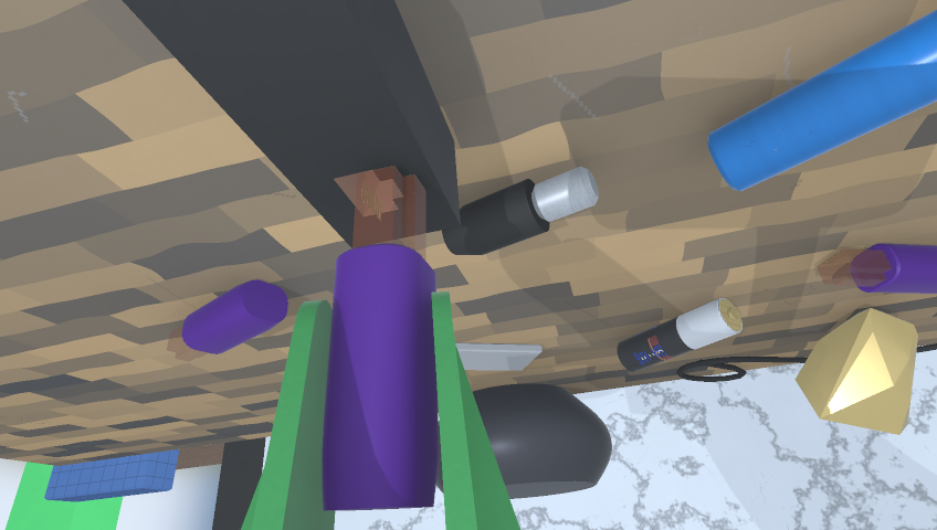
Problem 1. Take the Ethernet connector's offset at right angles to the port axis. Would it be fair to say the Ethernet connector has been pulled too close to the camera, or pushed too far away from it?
pulled

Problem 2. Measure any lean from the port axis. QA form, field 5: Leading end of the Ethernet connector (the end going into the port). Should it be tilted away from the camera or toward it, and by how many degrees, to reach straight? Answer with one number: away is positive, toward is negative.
4°

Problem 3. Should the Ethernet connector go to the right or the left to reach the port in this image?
The left

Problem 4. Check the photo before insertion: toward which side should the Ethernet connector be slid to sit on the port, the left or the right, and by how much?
The left, 4 mm
